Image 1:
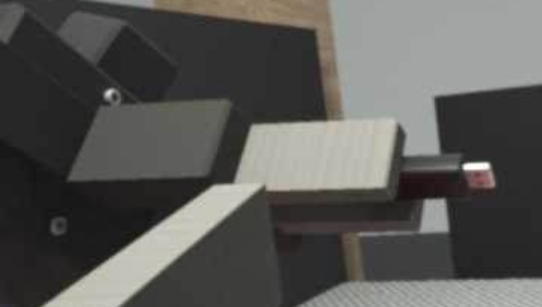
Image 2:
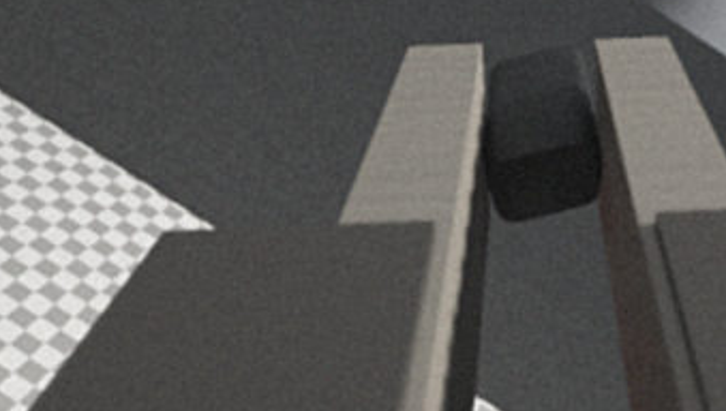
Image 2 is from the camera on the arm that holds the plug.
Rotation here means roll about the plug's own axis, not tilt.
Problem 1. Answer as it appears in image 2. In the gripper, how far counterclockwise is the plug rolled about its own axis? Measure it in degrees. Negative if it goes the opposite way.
13
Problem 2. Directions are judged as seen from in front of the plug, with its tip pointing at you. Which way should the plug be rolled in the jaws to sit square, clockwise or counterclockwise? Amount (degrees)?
counterclockwise, 13 deg
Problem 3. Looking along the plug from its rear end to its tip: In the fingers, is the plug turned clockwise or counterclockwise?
counterclockwise
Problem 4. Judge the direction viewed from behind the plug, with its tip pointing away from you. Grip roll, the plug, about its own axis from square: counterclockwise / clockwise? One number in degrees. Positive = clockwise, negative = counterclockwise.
-13
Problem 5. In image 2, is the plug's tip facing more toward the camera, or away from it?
away
